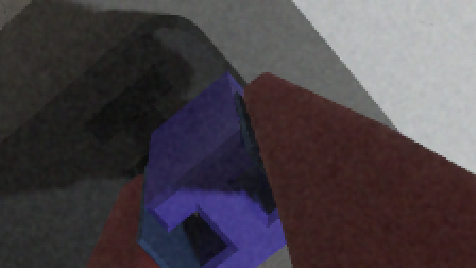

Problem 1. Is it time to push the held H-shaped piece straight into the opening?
Not yet. Shift the held H-shaped piece 12.6 mm left and 1.9 mm away from the camera. Then push it straight in.
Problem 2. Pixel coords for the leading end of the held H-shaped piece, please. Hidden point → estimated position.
(220, 137)
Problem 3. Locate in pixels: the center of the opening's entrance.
(149, 130)
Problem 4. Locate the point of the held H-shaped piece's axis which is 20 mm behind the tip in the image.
(225, 173)
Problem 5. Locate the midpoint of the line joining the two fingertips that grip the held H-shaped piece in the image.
(220, 163)
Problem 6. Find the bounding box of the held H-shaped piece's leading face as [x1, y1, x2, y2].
[161, 83, 279, 189]
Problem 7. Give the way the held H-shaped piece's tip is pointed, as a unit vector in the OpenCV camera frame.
[0.02, -0.19, 0.98]
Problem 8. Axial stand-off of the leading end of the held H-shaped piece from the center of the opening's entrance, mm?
12.0 mm
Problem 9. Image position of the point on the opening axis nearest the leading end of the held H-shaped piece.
(147, 149)
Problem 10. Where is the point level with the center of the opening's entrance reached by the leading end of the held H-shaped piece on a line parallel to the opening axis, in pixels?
(217, 119)
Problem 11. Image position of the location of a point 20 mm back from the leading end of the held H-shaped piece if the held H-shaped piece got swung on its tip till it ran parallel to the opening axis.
(225, 173)
